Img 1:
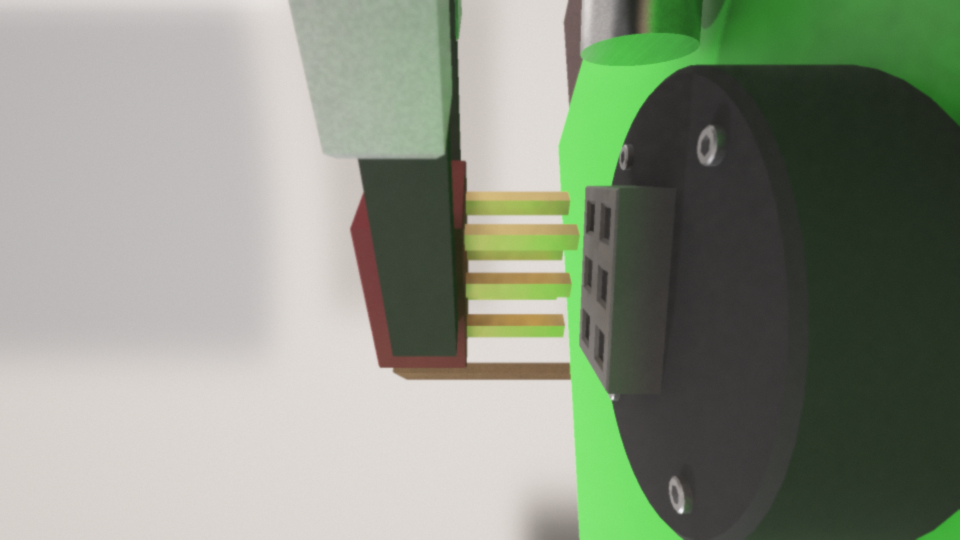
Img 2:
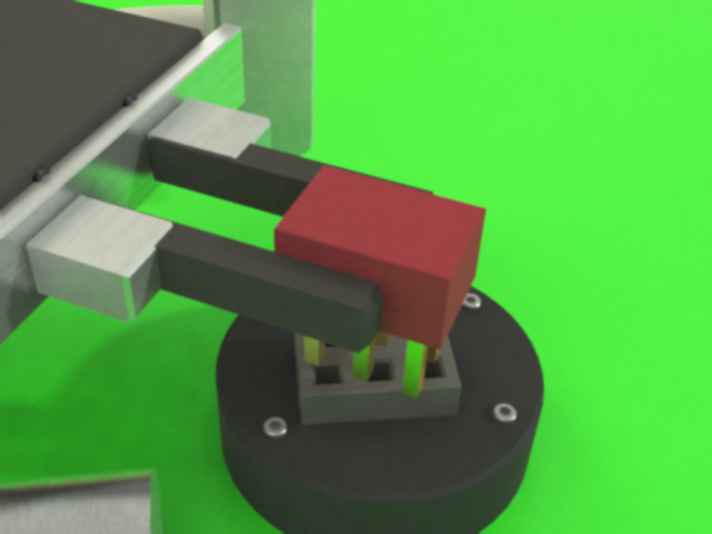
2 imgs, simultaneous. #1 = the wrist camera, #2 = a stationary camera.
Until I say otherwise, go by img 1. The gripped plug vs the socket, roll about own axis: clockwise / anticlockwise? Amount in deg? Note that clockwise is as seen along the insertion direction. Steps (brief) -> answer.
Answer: Across its leading end, its midline runs from [558, 312] to [573, 211]
Matched to the socket, that would run from [563, 328] to [567, 201]
So it's rolled about 29° clockwise
So: clockwise, 29°
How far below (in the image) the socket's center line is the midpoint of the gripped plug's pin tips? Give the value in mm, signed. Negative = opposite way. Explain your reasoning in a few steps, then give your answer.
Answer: Leading end at [565, 266], socket at [594, 280]
Gap along the axis ≈ 4.8 mm
Pushed straight in, it lands at [588, 266]
Its miss has a component of 13.9 px toward the top of the picture
Scale that way ≈ 4.8 px/mm
Offset = 13.9 / 4.8 = 2.9 mm
So: -2.9
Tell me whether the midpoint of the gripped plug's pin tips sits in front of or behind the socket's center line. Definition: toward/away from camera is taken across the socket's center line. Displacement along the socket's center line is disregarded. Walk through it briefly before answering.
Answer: Img 1: leading end at [565, 266], socket at [594, 280]
Img 2: leading end at [372, 356], socket at [375, 351]
Let g be the gap along the axis, d the offset away from img 1's camera, and s the offset downward in img 1
s ≈ -2.9 mm
In img 1 it looks 6.0 mm out along the axis: 0.97 g + 0.23 d = 6.0
In img 2 it looks -1.2 mm out along the axis: 0.7 g - 0.66 d + 0.26 s = -1.2
Solving: g = 4.8 mm, d = 5.8 mm
So: behind
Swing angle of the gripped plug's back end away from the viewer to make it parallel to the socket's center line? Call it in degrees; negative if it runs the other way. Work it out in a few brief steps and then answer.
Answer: Leading end at [565, 266]
30 mm back along its center line: [425, 266]
If it were straight, that would be at [425, 266]
The difference has a component of 0.0 px toward the viewer
At about 0.53 px/mm, that's 0.0 / 0.53 = 0.0 mm
Its back end leans asin(0.0 / 30) = 0° that way
So: 0
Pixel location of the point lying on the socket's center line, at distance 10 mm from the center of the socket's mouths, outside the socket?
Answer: [545, 280]
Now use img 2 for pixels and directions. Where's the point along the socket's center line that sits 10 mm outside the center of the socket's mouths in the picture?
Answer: [377, 321]
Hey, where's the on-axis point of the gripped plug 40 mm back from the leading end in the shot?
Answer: [382, 219]
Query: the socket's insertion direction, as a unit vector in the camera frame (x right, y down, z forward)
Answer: [-0.03, 0.76, 0.65]
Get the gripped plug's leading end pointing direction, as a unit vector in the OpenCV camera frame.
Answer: [-0.03, 0.76, 0.65]
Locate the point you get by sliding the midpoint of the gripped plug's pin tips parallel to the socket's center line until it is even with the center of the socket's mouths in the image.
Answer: [371, 370]
